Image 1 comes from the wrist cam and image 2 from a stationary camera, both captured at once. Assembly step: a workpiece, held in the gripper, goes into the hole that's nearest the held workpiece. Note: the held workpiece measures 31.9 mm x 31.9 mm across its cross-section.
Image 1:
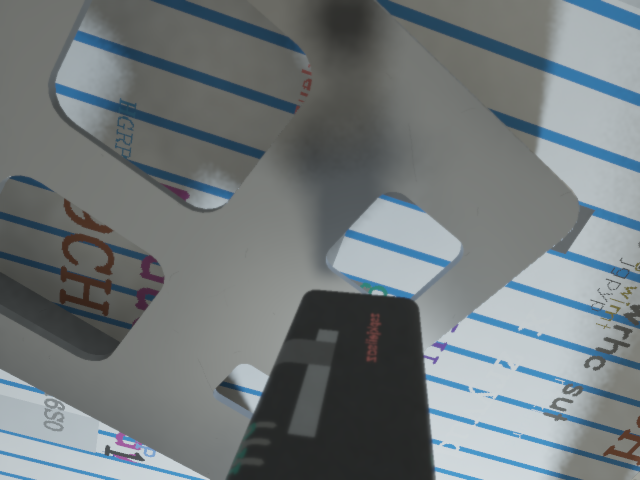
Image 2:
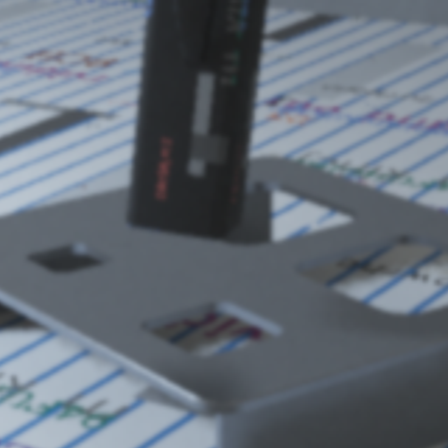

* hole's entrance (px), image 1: (393, 256)
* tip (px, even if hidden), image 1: (357, 342)
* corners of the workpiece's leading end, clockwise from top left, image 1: (304, 289), (418, 299), (408, 392), (304, 379)
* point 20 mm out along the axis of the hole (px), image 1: (400, 289)
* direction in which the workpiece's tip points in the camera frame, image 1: [0.17, -0.36, 0.92]
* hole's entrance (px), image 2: (210, 327)
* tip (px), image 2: (184, 224)
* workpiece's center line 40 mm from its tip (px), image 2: (198, 97)
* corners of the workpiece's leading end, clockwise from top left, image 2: (124, 226), (151, 207), (241, 221), (219, 241)
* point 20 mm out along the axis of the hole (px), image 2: (211, 268)
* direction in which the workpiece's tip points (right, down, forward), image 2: [-0.08, 0.93, 0.36]
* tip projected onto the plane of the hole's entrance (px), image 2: (184, 311)
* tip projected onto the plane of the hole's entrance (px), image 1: (355, 285)

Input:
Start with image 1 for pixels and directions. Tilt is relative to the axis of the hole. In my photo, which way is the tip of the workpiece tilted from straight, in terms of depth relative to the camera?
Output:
Away from the camera

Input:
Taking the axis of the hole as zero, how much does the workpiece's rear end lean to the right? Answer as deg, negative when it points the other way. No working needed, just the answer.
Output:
-6

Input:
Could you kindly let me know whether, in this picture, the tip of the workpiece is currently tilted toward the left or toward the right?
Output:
The tip is tilted toward the right.

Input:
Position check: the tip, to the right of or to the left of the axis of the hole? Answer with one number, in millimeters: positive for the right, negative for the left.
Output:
-13.9

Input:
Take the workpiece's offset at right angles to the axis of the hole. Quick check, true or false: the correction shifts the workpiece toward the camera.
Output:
True

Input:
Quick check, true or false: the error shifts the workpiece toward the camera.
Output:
False

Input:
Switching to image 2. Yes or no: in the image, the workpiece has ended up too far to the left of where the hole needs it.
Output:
Yes

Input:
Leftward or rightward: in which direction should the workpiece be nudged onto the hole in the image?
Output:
Rightward
